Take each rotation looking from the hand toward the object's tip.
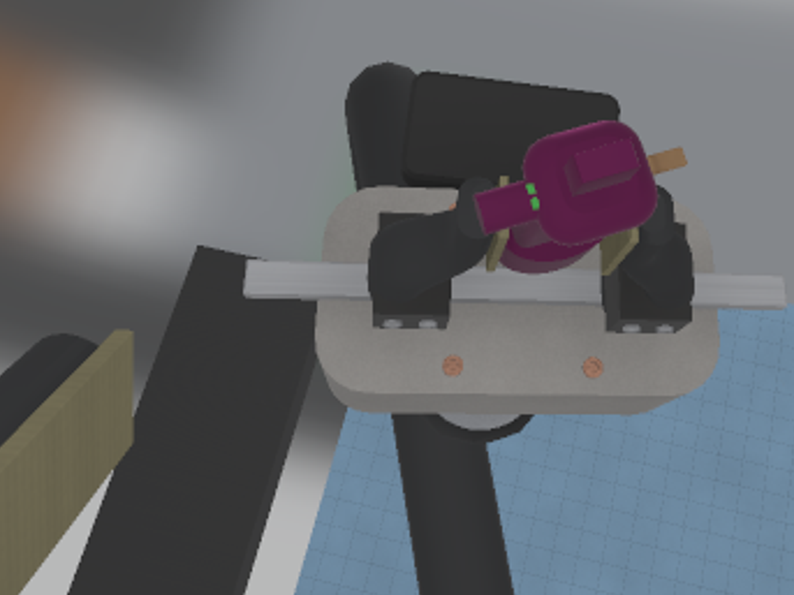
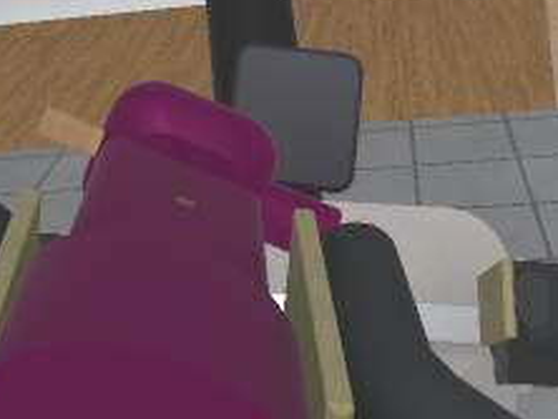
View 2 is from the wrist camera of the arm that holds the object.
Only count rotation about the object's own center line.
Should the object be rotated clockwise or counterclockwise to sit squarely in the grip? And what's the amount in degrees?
Counterclockwise, 18.1 degrees
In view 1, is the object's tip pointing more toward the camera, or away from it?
Toward
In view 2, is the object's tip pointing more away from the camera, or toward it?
Away
